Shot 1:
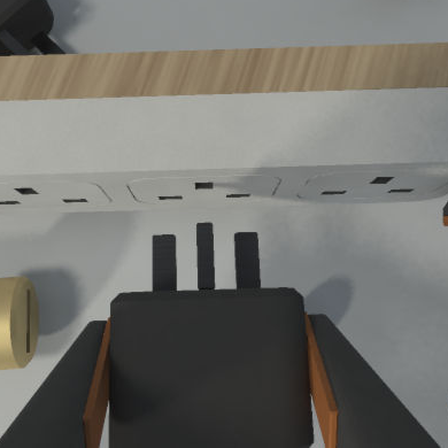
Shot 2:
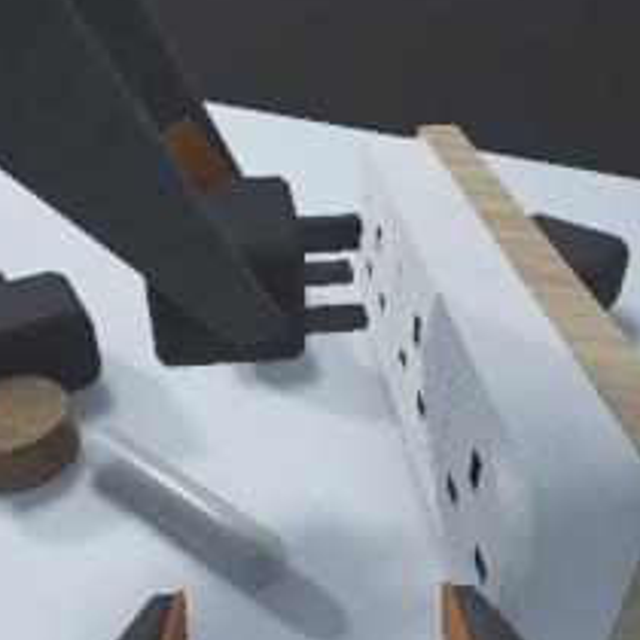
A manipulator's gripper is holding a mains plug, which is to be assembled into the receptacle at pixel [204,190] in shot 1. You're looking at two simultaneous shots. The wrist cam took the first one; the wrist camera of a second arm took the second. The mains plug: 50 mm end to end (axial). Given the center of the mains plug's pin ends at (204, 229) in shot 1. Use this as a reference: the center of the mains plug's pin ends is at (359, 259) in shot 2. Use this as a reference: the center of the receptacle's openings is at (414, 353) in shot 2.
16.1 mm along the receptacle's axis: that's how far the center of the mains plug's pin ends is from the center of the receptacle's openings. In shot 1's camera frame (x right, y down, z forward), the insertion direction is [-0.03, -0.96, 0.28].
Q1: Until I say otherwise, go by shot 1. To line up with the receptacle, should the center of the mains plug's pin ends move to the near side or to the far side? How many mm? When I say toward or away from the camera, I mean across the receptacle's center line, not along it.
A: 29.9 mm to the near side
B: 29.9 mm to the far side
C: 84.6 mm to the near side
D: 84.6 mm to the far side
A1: B
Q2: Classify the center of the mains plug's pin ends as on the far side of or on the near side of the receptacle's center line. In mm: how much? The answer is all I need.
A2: 29.9 mm to the near side
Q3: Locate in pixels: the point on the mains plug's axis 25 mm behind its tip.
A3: (207, 331)
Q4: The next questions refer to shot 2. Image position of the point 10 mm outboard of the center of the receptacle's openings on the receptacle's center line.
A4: (378, 356)
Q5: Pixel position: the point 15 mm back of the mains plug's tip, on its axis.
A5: (299, 263)
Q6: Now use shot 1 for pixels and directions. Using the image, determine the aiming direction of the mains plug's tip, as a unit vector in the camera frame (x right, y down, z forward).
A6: [-0.03, -0.96, 0.28]
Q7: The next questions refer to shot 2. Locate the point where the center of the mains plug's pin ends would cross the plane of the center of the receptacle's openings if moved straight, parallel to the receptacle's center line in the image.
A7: (423, 255)
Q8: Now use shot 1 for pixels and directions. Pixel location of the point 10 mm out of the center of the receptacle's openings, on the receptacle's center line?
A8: (205, 223)
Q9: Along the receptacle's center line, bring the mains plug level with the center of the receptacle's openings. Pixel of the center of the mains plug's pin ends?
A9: (202, 167)
